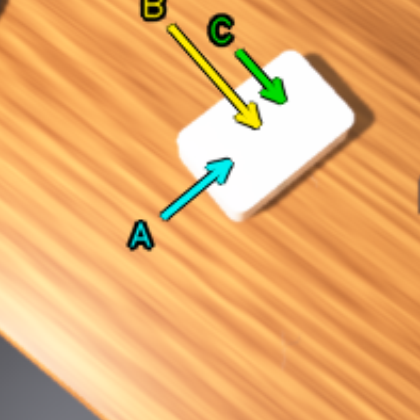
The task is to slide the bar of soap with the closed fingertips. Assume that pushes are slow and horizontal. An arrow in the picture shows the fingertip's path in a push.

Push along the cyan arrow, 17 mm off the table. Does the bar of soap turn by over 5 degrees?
No

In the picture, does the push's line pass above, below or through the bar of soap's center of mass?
Through it

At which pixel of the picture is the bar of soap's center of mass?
[265, 135]

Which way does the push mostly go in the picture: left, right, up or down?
right
